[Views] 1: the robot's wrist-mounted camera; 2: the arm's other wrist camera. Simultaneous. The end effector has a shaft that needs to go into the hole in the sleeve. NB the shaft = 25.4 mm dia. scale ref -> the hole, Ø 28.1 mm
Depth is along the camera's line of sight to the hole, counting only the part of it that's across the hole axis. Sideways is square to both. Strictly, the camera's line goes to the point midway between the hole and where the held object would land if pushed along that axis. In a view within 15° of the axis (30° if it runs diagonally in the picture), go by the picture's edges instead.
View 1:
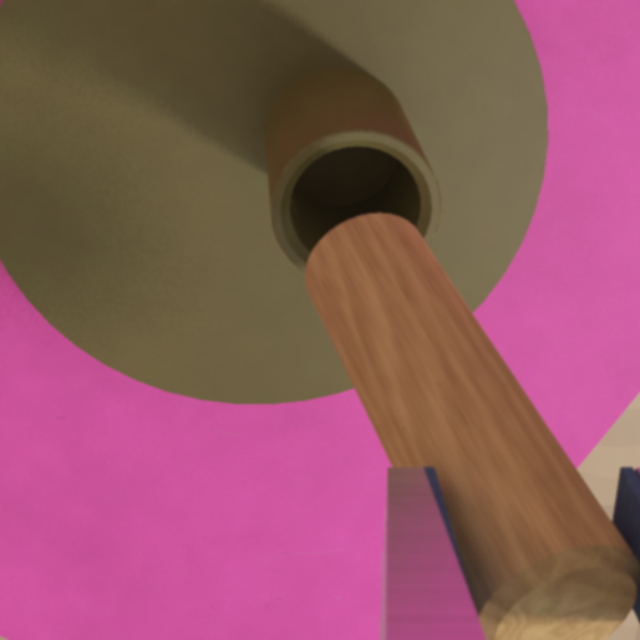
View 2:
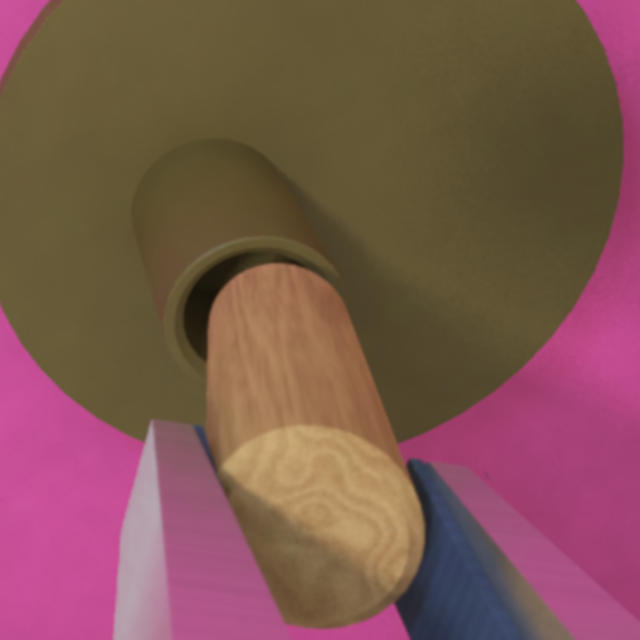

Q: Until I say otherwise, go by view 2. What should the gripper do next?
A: Swing the shaft's rear end 5 degrees right and 18 degrees farther from the camera, pivoting on its tip. Shift the shaft 3.2 mm left and 4.5 mm farther from the camera. Then slide it straight in.
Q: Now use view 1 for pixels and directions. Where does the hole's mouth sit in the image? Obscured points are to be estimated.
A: (356,211)
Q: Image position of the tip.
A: (361,259)
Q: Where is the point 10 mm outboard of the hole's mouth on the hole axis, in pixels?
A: (361,230)
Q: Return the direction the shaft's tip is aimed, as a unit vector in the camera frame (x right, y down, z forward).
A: [-0.24, -0.52, 0.82]
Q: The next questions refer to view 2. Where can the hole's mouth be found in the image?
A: (256,320)
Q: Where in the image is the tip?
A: (278,328)
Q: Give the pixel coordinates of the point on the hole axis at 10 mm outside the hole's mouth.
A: (268,348)
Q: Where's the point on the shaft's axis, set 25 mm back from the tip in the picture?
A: (286,372)
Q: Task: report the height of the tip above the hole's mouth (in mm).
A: 11.9
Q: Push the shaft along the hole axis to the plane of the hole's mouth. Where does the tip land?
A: (263,295)
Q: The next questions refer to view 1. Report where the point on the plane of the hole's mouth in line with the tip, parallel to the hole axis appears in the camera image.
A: (355,235)
